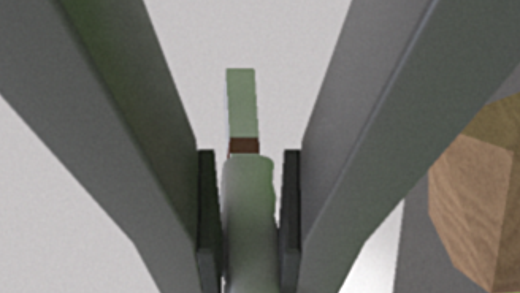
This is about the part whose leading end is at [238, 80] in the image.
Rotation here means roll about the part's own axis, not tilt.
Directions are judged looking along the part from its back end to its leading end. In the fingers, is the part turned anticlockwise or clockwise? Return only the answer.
clockwise
